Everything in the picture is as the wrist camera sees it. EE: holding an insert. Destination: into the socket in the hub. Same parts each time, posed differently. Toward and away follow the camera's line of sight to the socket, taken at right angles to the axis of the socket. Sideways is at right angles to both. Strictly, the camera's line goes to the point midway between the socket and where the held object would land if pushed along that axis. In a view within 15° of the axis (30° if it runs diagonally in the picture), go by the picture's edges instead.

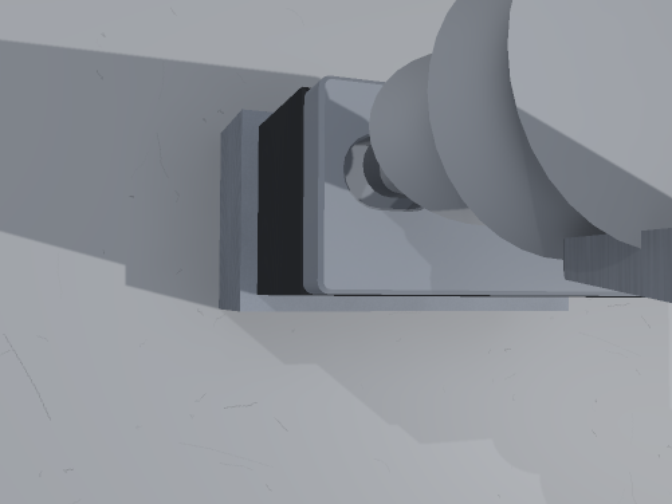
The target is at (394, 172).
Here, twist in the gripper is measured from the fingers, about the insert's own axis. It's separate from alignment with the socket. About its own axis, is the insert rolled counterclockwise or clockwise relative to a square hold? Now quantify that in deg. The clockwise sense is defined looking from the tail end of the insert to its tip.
0.0 degrees
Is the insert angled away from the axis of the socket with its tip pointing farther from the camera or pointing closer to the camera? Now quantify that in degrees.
0.0 degrees
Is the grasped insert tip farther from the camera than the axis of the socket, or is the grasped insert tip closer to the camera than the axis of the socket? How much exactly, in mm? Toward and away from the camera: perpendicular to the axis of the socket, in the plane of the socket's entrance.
0 mm
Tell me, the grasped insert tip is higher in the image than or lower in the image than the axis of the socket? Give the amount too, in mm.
0 mm

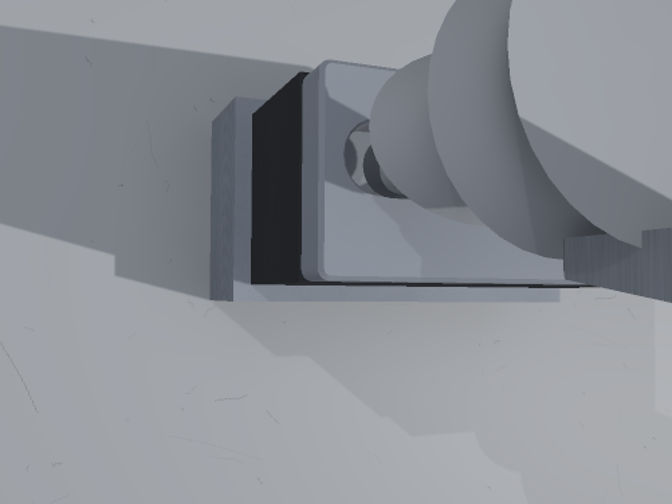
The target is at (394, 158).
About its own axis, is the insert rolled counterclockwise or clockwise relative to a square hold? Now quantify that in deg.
0.0 degrees
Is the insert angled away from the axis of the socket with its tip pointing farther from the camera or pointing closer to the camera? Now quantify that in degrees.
farther, 1.7 degrees
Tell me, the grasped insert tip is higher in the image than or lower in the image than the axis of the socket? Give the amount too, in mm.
lower, 4 mm

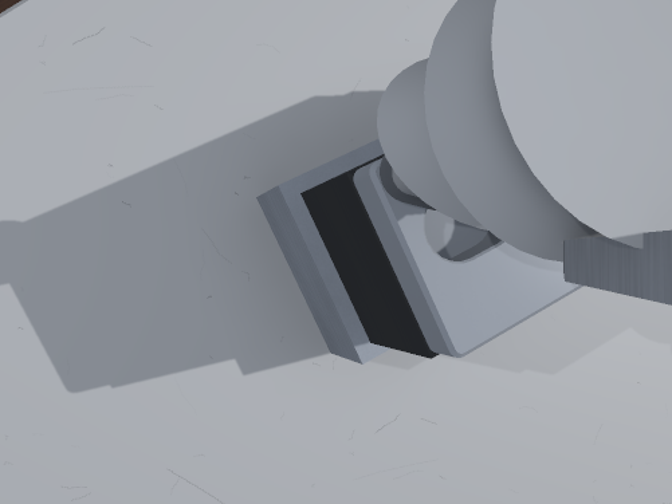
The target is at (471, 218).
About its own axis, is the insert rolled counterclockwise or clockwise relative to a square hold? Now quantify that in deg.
clockwise, 11.5 degrees
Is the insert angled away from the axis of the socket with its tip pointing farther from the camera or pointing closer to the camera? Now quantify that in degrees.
farther, 0.9 degrees
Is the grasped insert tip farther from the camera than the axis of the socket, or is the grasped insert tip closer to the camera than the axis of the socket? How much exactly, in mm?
closer, 13 mm
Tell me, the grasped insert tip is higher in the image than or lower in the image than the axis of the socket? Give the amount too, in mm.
higher, 14 mm

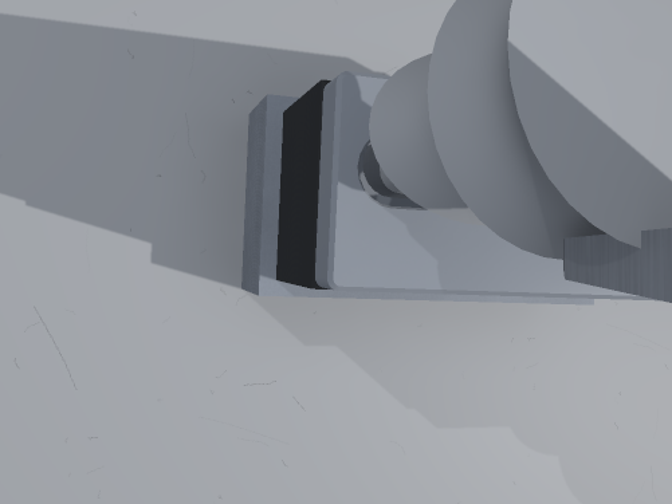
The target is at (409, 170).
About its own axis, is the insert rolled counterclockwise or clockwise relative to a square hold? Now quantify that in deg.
0.0 degrees
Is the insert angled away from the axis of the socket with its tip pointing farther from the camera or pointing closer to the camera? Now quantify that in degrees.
closer, 4.6 degrees
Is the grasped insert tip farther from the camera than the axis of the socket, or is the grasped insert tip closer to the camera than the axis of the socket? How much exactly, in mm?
closer, 3 mm
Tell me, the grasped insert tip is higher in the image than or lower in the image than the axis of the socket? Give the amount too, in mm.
higher, 1 mm

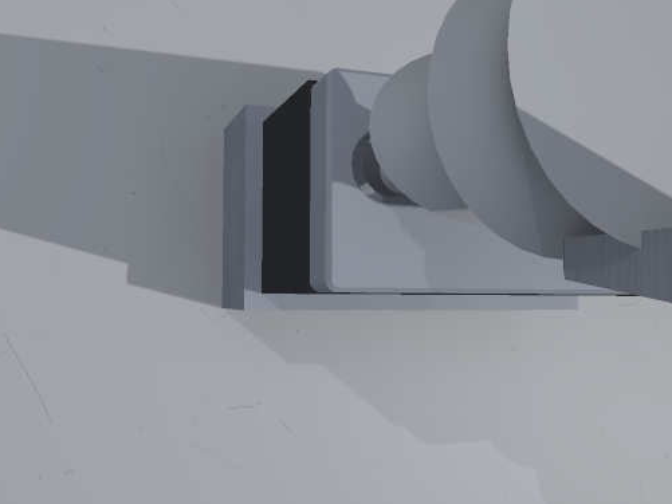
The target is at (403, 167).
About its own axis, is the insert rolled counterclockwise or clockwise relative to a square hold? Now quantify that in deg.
0.0 degrees
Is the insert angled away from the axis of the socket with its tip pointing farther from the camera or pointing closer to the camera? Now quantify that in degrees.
0.0 degrees
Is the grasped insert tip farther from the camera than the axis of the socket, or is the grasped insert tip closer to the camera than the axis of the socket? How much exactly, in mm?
0 mm
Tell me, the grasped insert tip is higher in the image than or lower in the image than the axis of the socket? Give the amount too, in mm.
0 mm

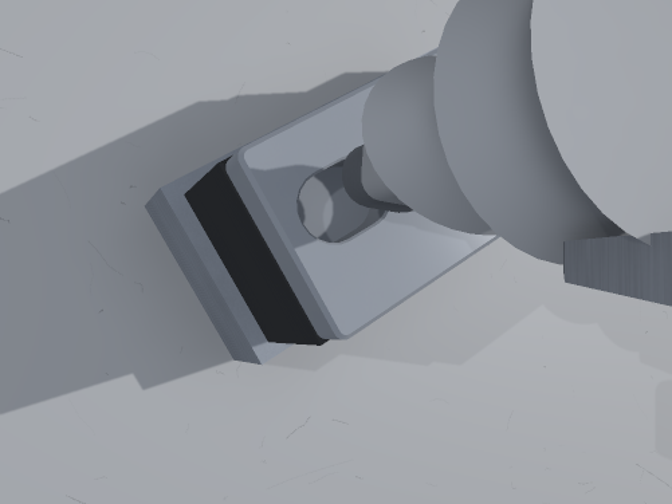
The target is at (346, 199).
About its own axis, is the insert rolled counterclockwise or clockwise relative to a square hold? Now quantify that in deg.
clockwise, 5.3 degrees
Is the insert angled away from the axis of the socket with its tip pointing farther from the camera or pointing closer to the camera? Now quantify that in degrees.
closer, 2.3 degrees
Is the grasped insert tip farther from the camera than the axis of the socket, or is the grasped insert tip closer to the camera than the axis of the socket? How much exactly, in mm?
farther, 6 mm
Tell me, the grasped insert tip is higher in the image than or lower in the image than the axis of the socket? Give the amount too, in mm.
higher, 1 mm

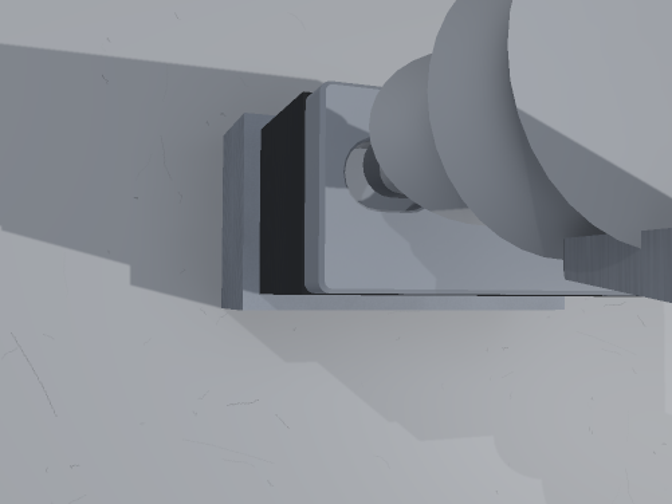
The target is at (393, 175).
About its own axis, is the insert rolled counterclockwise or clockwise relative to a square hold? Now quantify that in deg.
0.0 degrees
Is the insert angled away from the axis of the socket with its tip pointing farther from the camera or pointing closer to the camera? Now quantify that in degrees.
0.0 degrees
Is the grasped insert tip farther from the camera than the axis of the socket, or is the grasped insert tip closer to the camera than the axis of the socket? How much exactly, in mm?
closer, 2 mm
